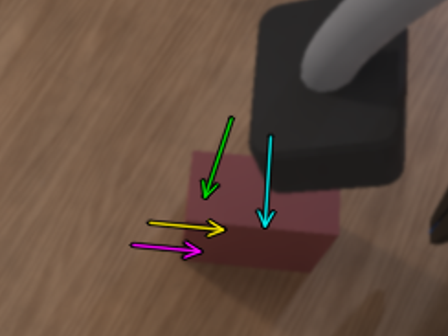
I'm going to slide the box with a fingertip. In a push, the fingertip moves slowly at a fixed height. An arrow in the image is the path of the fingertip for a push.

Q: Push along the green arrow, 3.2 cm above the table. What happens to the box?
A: It slides, and turns counterclockwise by about 30° (seen from above).
